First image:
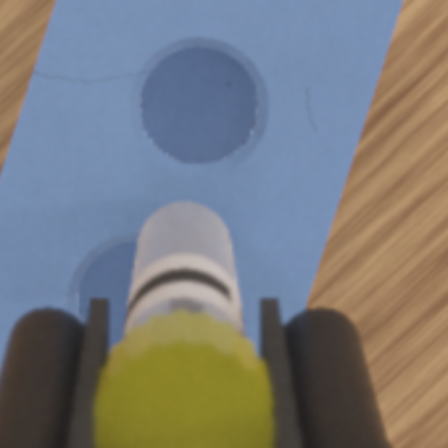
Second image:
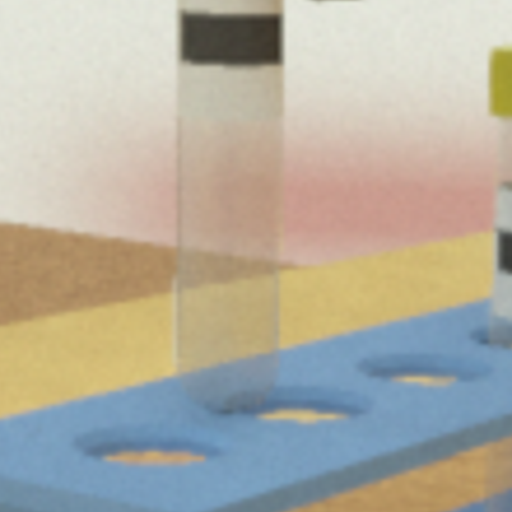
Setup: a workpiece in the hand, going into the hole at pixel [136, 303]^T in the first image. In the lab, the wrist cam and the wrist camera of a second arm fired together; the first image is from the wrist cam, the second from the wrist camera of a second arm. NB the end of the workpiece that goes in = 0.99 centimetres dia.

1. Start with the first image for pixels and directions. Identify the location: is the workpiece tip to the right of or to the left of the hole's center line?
right
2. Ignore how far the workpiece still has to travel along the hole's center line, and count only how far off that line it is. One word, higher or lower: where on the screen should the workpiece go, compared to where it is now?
lower
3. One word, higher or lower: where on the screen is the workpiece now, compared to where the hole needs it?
higher
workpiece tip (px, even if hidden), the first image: [184, 239]
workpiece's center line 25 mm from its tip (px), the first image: [184, 300]
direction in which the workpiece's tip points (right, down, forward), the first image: [0.00, -0.01, 1.00]
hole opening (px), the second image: [300, 402]
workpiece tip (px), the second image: [226, 411]
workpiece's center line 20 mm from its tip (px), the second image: [228, 205]
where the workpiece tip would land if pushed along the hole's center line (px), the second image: [226, 412]
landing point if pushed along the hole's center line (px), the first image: [184, 238]
